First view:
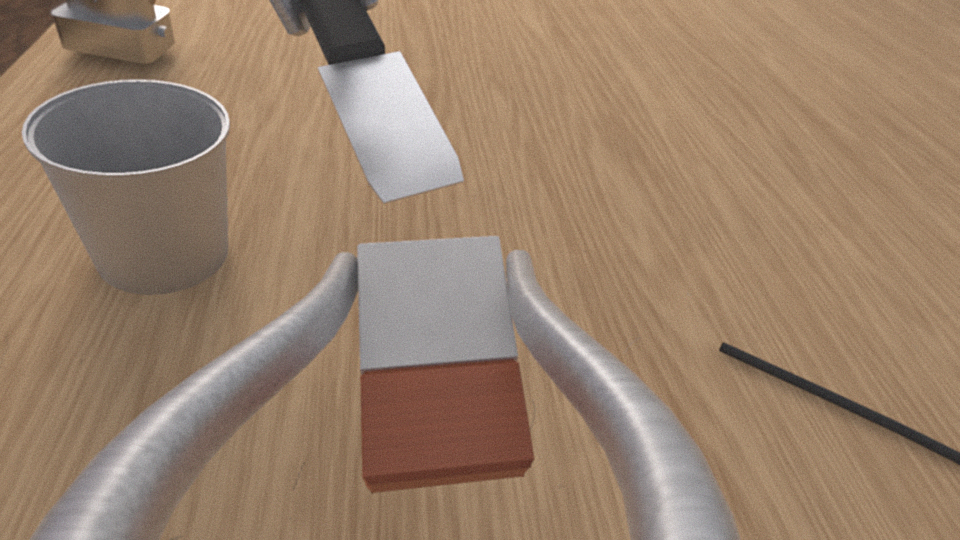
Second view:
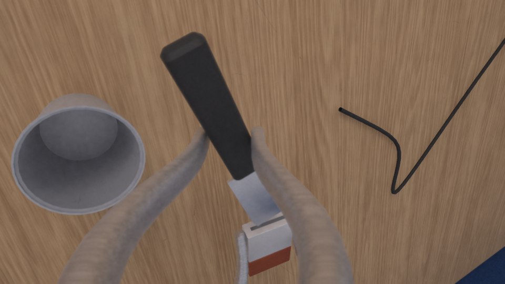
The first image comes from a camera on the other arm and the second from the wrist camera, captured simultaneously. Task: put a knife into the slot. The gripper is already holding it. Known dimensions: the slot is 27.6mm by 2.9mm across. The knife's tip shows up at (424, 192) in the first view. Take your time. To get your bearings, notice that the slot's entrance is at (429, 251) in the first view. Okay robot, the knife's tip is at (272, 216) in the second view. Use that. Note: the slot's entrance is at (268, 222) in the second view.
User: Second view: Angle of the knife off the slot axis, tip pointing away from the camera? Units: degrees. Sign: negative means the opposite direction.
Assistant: 7
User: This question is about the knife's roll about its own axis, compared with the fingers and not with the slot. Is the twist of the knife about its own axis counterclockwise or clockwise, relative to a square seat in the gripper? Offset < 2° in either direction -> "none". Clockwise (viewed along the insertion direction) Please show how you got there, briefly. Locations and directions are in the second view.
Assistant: Across its tip, its midline runs from (257, 225) to (286, 207)
Square in the fingers, that would run from (256, 219) to (288, 213)
So it's rolled about 26° counterclockwise
So: counterclockwise
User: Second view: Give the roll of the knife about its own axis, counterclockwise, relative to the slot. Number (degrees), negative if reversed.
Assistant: 3
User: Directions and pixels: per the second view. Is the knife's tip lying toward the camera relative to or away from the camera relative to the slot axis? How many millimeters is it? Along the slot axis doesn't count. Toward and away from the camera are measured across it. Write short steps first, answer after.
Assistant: The second view: tip at (272, 216), slot at (268, 222)
The first view: tip at (424, 192), slot at (429, 251)
Let g be the gap along the axis, d the offset away from the second view's camera, and s the offset to the right in the second view
s ≈ 2.6 mm
In the second view it looks 4.2 mm out along the axis: 0.56 g + 0.83 d - 0.01 s = 4.2
In the first view it looks 16.0 mm out along the axis: 0.85 g - 0.48 d + 0.21 s = 16.0
Solving: g = 15.2 mm, d = -5.2 mm
So: toward, 5.2 mm
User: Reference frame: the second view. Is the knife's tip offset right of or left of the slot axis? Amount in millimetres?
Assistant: right, 2.6 mm
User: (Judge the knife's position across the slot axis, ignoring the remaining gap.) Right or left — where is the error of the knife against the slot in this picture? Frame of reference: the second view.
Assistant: Right
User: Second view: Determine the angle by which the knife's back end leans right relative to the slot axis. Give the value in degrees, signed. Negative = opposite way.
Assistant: -16
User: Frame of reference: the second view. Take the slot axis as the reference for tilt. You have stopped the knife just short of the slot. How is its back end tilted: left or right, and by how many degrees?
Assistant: Left, 16°
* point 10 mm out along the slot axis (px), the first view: (426, 220)
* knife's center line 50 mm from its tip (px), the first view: (364, 71)
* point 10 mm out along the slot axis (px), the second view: (268, 214)
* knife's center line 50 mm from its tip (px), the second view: (250, 174)
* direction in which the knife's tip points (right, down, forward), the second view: [0.30, 0.64, 0.71]
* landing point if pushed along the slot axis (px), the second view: (271, 229)
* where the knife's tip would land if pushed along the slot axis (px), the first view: (428, 239)
